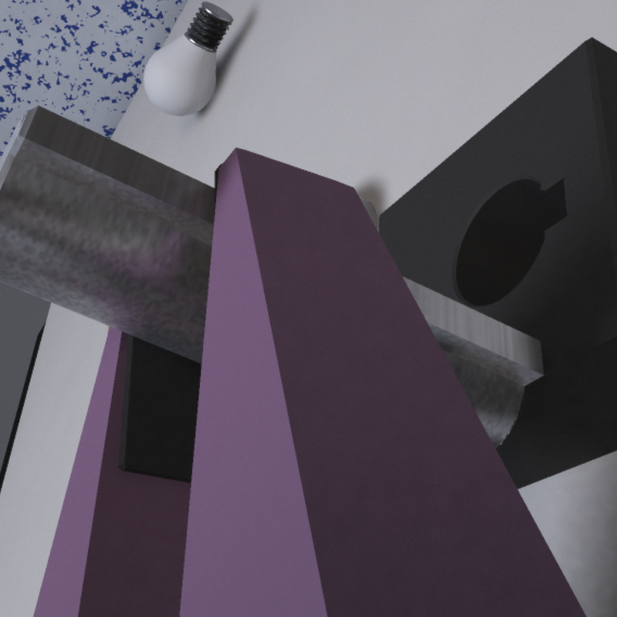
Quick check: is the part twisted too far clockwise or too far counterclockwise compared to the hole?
counterclockwise
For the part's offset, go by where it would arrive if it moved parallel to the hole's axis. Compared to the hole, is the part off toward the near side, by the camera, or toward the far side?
Toward the near side, 18 mm.
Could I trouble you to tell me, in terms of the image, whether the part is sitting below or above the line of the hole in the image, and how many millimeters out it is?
Below, 19 mm
